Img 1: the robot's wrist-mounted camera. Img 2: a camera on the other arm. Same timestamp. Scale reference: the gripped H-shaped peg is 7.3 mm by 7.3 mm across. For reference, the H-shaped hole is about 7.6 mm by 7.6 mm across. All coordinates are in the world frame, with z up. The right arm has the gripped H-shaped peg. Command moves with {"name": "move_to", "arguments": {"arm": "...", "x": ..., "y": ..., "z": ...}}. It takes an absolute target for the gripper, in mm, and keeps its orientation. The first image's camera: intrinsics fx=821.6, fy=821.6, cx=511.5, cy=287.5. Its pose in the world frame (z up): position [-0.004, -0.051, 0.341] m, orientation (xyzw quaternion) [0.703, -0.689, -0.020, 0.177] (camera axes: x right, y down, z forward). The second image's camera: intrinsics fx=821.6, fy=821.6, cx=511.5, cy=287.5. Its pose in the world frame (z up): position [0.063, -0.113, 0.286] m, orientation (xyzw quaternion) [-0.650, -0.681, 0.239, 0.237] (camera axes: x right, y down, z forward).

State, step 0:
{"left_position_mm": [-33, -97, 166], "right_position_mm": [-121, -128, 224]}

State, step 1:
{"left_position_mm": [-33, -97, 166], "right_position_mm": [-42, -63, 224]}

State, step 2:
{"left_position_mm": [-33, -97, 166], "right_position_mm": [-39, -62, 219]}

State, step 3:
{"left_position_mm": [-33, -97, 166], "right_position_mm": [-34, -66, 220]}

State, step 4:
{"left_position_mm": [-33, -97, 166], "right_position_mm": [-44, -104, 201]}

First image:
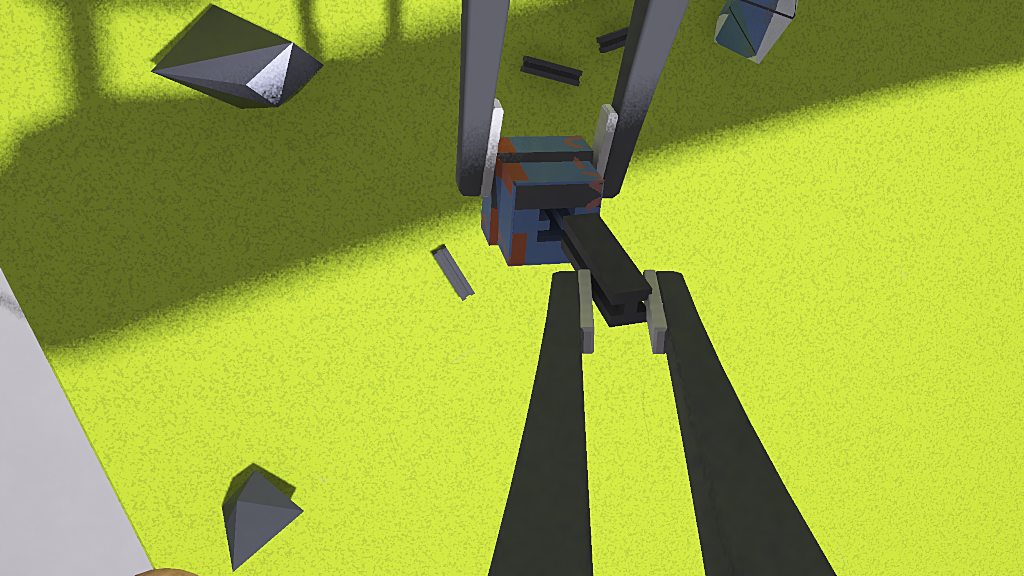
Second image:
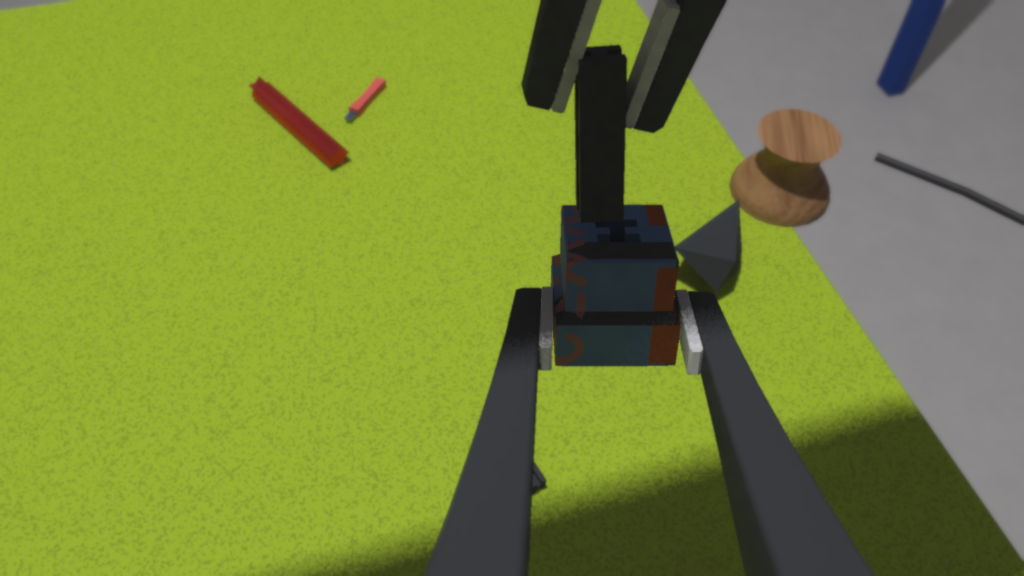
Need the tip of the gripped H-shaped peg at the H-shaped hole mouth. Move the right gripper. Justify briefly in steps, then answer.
Now at [-44, -104, 201]
Move by [0, 4, -4]
x: -44 + 0 = -44
y: -104 + 4 = -100
z: 201 - 4 = 197
Answer: {"name": "move_to", "arguments": {"arm": "right", "x": -44, "y": -100, "z": 197}}
